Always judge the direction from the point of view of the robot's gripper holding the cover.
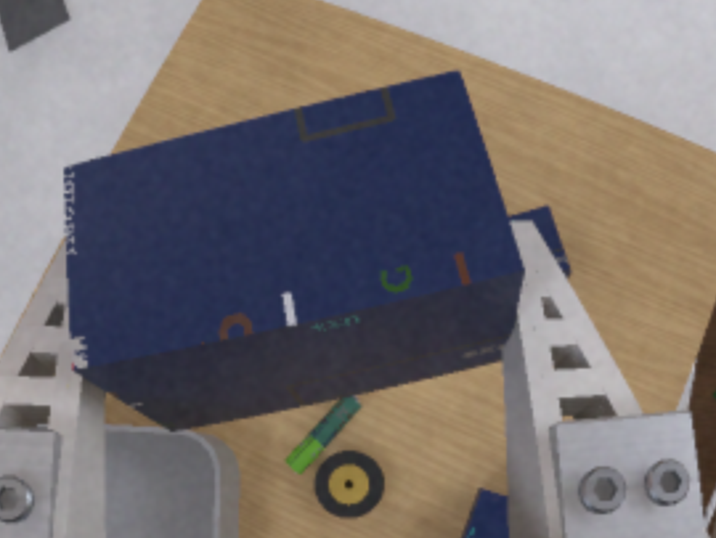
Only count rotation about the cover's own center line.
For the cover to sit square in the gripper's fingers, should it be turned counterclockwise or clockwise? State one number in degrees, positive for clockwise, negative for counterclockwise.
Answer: 10
